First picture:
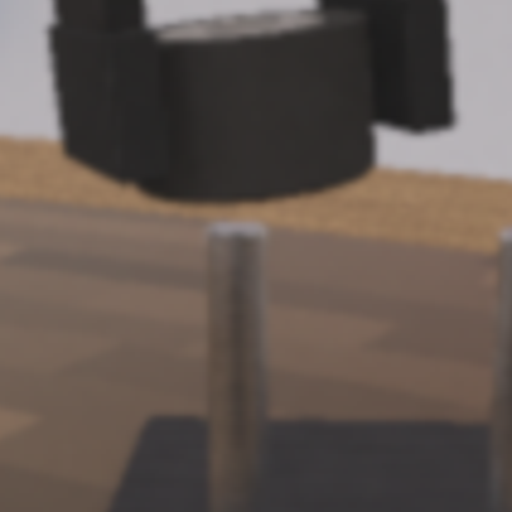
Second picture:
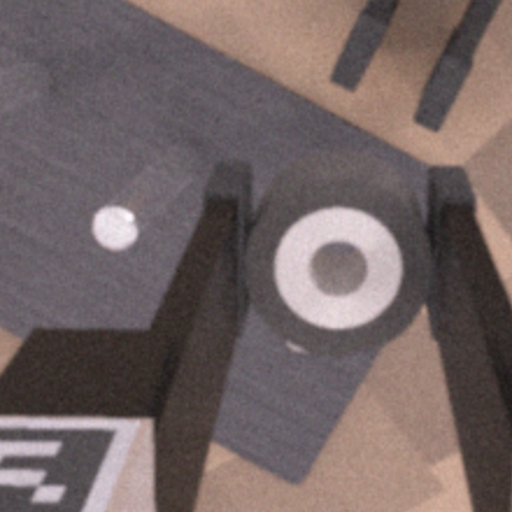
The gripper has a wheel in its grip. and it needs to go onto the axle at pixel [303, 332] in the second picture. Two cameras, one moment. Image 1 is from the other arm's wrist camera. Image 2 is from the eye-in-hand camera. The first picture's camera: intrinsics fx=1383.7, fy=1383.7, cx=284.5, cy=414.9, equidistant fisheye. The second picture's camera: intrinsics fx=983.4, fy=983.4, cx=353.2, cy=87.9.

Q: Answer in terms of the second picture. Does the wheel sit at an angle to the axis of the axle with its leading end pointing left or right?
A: left
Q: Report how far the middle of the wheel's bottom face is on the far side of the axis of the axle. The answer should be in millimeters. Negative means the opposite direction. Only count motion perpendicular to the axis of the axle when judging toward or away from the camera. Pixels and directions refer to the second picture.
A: -26.7
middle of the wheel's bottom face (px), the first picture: (256, 176)
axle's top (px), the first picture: (237, 226)
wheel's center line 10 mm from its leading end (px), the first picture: (248, 97)
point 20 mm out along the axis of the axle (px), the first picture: (236, 88)
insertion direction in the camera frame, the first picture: [0.00, 0.94, 0.33]
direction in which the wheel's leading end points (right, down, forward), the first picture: [0.09, 0.92, 0.37]
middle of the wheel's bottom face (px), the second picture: (339, 229)
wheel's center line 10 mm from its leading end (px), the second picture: (338, 249)
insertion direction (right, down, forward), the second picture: [0.10, -0.19, 0.98]
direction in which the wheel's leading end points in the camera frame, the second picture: [-0.01, -0.19, 0.98]
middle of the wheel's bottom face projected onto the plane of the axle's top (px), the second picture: (346, 209)
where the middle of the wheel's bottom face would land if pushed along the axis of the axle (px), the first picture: (256, 269)
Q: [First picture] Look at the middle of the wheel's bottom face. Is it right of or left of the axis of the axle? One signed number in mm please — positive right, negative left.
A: 2.5
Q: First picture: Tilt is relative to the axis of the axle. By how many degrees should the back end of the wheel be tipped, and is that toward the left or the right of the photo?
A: 5°, toward the right.
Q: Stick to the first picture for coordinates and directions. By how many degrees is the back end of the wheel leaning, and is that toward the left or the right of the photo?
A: 5°, toward the left.
